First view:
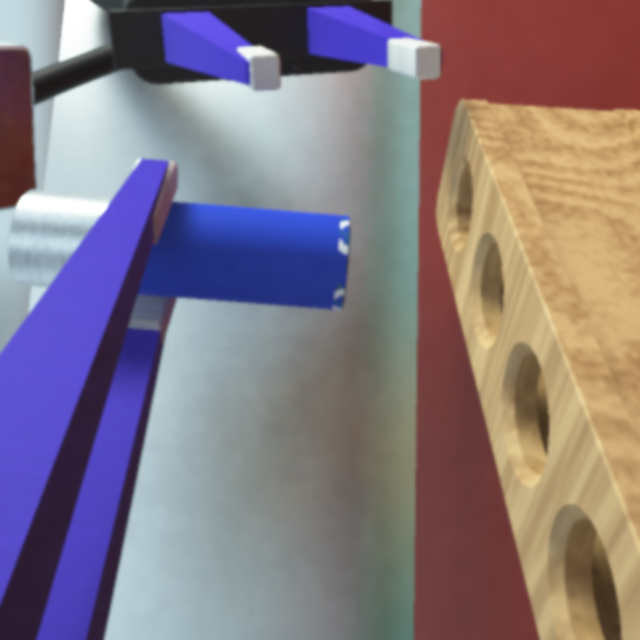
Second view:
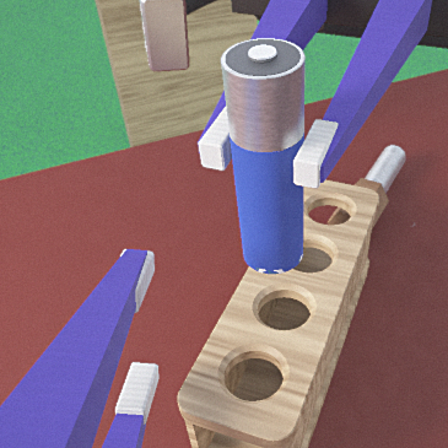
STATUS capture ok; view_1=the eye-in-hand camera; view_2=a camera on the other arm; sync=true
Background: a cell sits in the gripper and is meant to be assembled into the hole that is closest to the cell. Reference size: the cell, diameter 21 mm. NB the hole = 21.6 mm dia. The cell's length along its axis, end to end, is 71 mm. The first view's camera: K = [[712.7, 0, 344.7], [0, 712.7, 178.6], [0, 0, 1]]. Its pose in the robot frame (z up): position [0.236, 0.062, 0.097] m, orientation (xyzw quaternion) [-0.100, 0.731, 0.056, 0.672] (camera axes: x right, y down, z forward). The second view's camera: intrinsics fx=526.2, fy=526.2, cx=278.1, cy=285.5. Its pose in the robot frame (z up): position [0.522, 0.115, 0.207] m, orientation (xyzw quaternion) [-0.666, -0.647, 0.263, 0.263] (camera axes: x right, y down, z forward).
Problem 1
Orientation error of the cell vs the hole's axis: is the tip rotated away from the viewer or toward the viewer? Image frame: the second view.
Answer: Away
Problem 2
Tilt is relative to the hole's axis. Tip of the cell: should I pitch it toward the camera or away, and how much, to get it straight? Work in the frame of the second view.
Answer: Toward, 3.1°
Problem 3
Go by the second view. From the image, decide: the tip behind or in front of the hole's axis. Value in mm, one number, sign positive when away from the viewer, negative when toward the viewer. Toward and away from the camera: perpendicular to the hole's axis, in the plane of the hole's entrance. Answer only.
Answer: -3
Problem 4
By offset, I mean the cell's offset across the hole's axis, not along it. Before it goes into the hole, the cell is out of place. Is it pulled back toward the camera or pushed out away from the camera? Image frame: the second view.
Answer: Pulled back
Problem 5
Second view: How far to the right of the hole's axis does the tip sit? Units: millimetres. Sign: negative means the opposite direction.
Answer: -4
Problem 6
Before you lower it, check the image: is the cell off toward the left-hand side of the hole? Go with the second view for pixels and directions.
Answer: Yes
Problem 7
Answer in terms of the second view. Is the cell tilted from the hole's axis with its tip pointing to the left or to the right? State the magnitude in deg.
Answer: Right, 1.2°
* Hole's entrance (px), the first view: [485, 289]
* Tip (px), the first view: [346, 262]
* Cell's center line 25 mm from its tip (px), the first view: [233, 253]
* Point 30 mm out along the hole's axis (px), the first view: [352, 284]
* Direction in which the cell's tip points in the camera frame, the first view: [1.00, 0.09, 0.04]
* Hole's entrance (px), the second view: [284, 306]
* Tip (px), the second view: [273, 252]
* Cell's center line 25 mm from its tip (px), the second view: [270, 197]
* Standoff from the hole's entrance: 32 mm
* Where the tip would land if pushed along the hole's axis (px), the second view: [274, 311]
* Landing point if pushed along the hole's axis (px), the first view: [484, 268]
